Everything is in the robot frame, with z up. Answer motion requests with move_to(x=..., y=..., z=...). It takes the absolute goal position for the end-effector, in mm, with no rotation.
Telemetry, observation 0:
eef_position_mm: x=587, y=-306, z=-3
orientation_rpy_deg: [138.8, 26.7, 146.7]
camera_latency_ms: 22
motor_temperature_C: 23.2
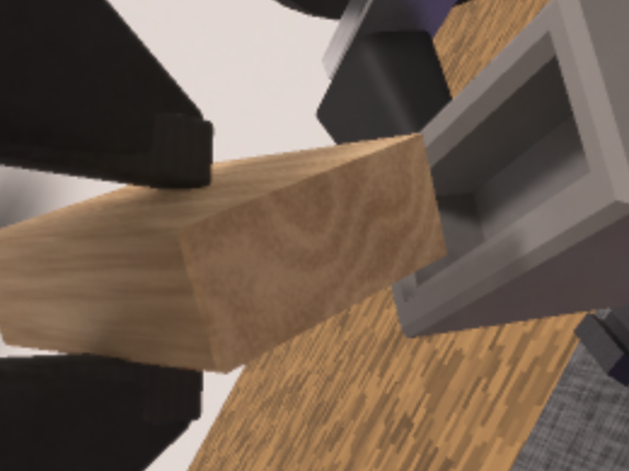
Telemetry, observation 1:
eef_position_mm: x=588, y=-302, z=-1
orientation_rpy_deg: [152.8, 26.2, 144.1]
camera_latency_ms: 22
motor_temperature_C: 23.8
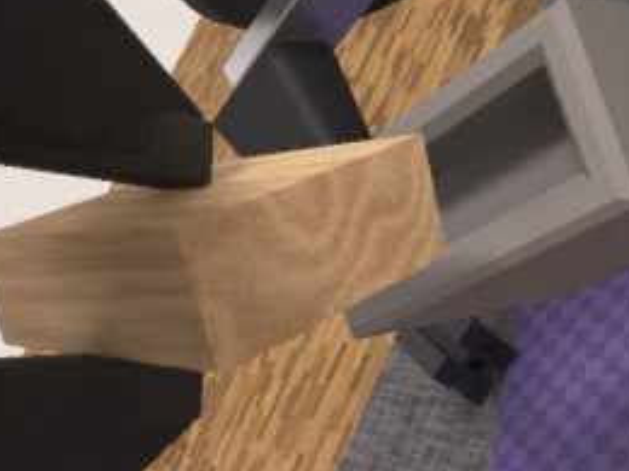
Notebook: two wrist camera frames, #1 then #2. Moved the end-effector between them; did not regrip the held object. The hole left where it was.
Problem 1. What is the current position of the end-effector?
x=588, y=-302, z=-1

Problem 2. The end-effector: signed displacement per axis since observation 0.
x=1, y=4, z=2

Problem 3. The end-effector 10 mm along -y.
move_to(x=588, y=-312, z=-1)
